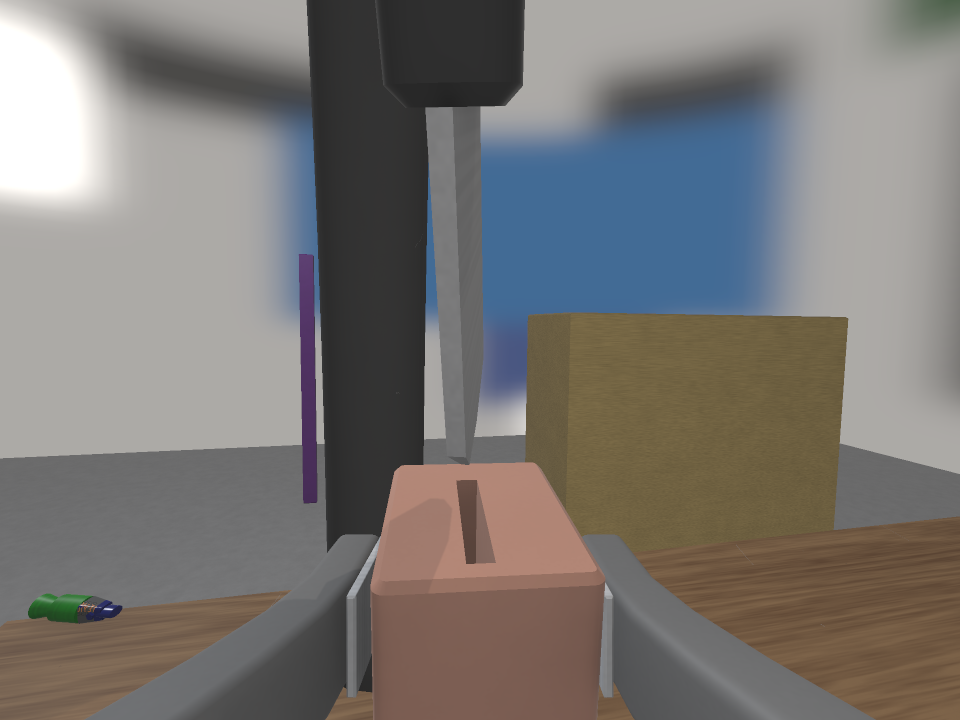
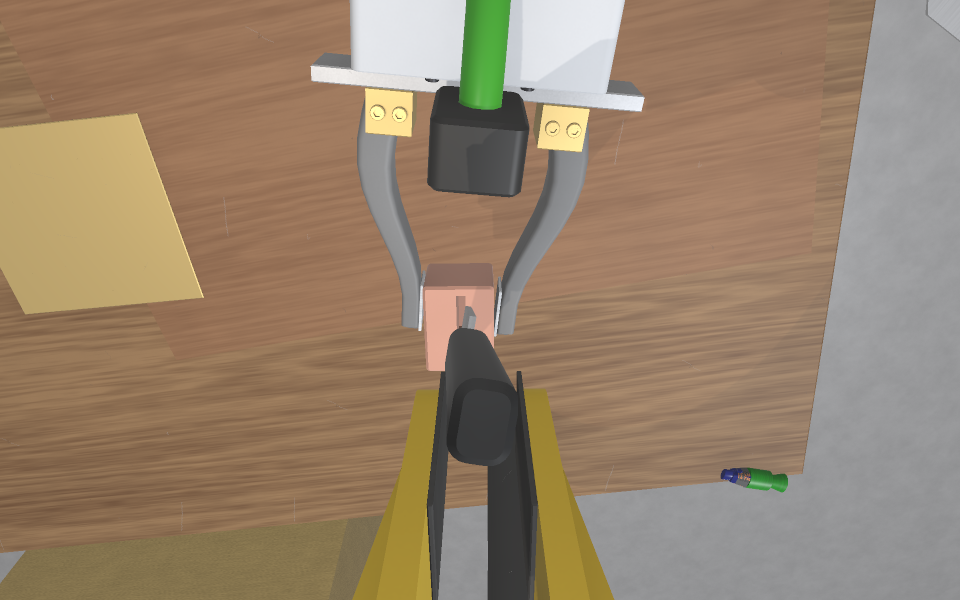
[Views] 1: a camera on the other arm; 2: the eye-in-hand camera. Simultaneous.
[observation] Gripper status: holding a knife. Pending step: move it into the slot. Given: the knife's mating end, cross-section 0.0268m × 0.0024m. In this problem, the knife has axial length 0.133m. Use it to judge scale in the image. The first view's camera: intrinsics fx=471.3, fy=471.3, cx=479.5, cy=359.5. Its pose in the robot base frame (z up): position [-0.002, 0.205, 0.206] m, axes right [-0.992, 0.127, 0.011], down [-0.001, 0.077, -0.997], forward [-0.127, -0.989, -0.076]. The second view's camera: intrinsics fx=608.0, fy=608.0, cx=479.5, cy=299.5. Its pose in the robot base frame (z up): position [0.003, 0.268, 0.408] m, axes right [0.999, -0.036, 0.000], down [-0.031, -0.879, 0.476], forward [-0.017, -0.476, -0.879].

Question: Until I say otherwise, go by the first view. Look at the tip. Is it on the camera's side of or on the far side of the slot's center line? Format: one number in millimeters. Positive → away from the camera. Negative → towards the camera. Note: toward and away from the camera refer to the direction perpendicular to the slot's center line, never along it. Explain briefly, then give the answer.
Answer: The first view: tip at (469, 441), slot at (472, 514)
The second view: tip at (462, 335), slot at (461, 325)
Let g be the gap along the axis, d the offset away from the first view's camera, and s the offset to the right in the first view
s ≈ -0.6 mm
In the first view it looks 11.0 mm out along the axis: 0.89 g + 0.45 d = 11.0
In the second view it looks 4.3 mm out along the axis: 0.45 g + 0.89 d - 0.01 s = 4.3
Solving: g = 13.3 mm, d = -1.9 mm
Answer: -1.9

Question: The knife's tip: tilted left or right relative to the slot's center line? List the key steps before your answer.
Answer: Tip at (469, 441)
50 mm back along its center line: (457, 71)
If it were straight, that would be at (473, 103)
The difference has a component of 13.6 px left
At about 7.98 px/mm, that's 13.6 / 7.98 = 1.7 mm
Its tail end leans asin(1.7 / 50) = 2° that way, so its tip points right
Answer: right

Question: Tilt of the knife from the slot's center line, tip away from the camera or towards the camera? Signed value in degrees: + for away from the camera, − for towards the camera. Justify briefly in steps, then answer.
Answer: If it were straight, the knife would be seen about 72° from end-on
It's seen about 52° from end-on
Its tail end leans 72 - 52 = 20° towards the camera, so its tip points away from the camera
Answer: 20

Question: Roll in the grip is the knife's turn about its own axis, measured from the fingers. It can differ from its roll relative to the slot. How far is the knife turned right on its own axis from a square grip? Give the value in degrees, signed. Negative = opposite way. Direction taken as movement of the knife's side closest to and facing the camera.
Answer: -10

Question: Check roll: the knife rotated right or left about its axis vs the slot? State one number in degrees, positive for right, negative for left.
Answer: -11

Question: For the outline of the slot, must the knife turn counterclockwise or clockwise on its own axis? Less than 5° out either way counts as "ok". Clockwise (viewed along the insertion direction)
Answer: counterclockwise

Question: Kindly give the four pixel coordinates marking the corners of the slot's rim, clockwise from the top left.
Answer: (456, 480), (476, 479), (495, 562), (466, 564)

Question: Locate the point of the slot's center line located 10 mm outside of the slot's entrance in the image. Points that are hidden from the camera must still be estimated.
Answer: (473, 456)

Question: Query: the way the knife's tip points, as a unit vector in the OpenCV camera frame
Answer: [0.02, 0.88, 0.48]

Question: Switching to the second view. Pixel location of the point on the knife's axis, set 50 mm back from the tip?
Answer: (467, 355)

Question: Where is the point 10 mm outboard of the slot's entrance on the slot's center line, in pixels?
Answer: (460, 335)

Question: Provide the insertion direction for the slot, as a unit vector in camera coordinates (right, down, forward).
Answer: [0.00, -0.41, 0.91]

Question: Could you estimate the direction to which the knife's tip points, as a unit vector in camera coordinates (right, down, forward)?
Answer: [-0.06, -0.08, 0.99]

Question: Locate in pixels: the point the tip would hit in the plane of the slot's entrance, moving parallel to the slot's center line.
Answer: (462, 321)

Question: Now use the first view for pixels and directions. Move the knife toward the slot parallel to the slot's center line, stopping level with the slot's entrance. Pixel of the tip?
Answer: (468, 519)

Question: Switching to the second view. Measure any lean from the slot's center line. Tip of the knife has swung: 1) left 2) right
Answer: 1

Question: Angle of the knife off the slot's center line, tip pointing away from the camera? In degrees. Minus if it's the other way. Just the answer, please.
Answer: 20

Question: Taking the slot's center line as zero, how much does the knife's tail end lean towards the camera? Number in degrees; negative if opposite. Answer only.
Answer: 20
